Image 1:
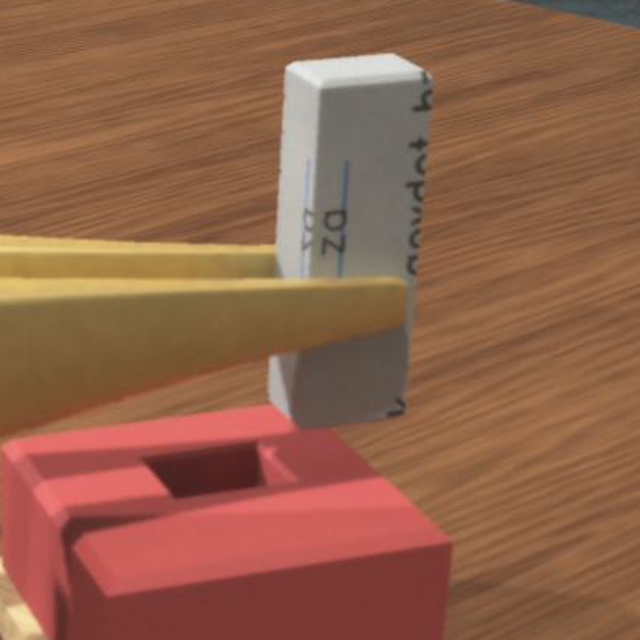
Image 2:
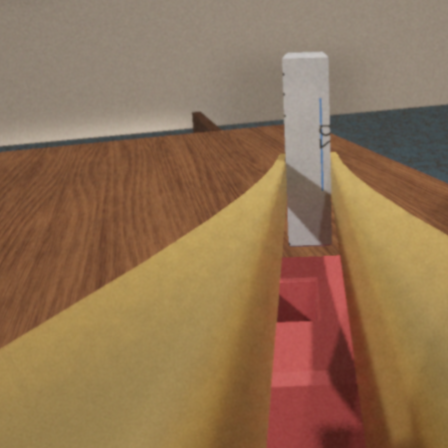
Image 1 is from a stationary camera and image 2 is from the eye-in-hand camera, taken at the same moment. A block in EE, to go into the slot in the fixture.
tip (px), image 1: (334, 411)
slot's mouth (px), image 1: (218, 469)
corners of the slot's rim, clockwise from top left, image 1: (145, 458), (257, 443), (293, 479), (177, 496)
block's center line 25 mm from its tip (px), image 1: (346, 248)
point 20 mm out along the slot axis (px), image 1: (223, 343)
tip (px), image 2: (310, 235)
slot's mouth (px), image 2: (289, 298)
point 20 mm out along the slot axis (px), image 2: (286, 221)
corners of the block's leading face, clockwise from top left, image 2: (293, 225), (326, 224), (328, 246), (292, 247)
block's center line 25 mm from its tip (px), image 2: (307, 147)
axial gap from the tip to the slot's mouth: 9.6 mm
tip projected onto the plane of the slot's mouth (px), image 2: (311, 267)
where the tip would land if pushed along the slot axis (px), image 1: (330, 471)
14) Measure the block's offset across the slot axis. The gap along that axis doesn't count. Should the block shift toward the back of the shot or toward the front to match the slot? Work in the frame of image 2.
Toward the front
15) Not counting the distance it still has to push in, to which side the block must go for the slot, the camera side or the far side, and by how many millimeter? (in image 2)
To the camera side, 15.3 mm.
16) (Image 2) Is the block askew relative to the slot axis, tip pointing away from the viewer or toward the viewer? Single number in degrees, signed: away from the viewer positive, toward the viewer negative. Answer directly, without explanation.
0
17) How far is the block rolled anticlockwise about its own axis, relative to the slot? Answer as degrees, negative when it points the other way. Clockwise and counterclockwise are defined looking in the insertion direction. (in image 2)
-1
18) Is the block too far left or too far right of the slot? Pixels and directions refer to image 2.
right
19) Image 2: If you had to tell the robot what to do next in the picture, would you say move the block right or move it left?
I'd say move it left.
